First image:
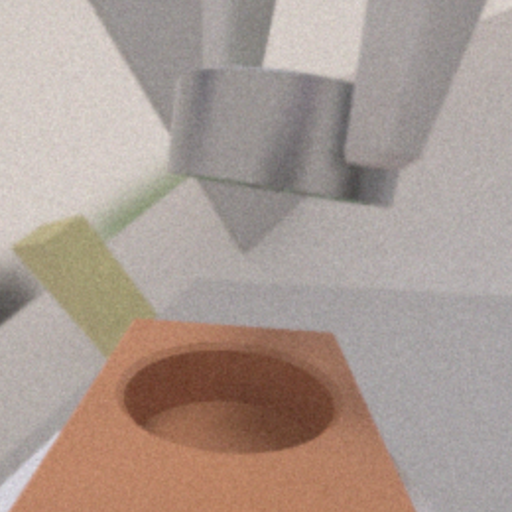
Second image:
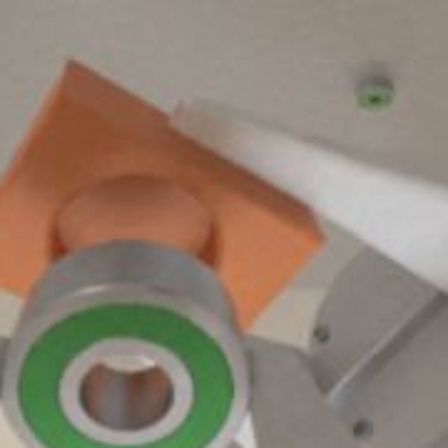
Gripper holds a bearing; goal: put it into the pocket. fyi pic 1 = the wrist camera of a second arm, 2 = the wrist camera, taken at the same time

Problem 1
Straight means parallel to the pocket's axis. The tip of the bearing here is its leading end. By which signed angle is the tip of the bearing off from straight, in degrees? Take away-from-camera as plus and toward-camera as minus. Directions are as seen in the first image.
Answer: -6°
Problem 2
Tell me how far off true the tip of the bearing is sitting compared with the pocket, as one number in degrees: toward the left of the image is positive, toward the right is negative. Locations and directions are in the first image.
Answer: 5°
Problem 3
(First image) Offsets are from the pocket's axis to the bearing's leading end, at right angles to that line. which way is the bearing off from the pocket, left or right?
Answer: right
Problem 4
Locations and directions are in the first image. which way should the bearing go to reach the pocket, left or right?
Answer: left
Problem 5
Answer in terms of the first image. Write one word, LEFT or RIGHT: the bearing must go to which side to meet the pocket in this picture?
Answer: LEFT
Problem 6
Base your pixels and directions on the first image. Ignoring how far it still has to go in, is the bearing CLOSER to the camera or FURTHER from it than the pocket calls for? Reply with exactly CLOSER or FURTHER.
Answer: FURTHER
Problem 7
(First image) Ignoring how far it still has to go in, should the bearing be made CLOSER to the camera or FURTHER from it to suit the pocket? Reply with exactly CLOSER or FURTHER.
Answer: CLOSER
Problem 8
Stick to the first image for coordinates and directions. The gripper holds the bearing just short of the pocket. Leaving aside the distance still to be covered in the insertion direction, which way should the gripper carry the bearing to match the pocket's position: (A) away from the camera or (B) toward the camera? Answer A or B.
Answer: B
